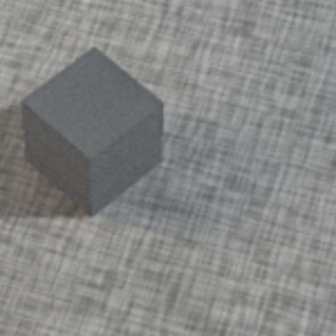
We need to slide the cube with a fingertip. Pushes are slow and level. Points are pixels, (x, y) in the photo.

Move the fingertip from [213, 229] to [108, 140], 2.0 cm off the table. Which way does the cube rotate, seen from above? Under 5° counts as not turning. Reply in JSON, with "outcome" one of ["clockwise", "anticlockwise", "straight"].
{"outcome": "straight"}
